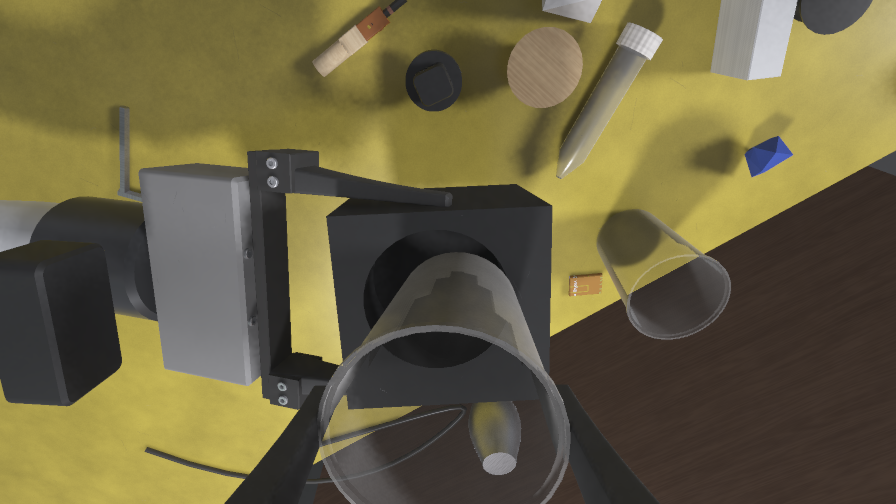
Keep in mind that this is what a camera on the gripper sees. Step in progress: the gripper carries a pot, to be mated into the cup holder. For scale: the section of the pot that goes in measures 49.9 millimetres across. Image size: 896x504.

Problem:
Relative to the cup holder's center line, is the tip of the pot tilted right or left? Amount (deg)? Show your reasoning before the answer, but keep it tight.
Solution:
Tip at (457, 308)
50 mm back along its center line: (450, 368)
If it were straight, that would be at (465, 366)
The difference has a component of 15.8 px left
At about 3.14 px/mm, that's 15.8 / 3.14 = 5.0 mm
Its tail end leans asin(5.0 / 50) = 6° that way, so its tip points right
Answer: right, 6°

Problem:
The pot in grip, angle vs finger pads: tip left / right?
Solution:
right

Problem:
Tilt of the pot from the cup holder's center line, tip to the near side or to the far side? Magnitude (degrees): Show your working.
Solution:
Tip at (457, 308)
50 mm back along its center line: (450, 368)
If it were straight, that would be at (465, 366)
The difference has a component of 0.9 px to the far side
At about 2.82 px/mm, that's 0.9 / 2.82 = 0.3 mm
Its tail end leans asin(0.3 / 50) = 0° that way
Answer: 0°

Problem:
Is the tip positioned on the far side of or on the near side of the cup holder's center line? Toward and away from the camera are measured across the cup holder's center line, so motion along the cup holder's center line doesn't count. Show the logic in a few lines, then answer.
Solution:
Tip at (457, 308), cup holder at (437, 301)
Gap along the axis ≈ 3.3 mm
Pushed straight in, it lands at (457, 306)
Its miss has a component of 5.9 px to the far side
Scale that way ≈ 2.18 px/mm
Offset = 5.9 / 2.18 = 2.7 mm
Answer: far side
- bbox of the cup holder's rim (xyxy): [363, 230, 509, 367]
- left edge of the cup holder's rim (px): (364, 308)
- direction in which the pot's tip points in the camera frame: [0.07, -0.28, 0.96]
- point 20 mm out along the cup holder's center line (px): (437, 320)
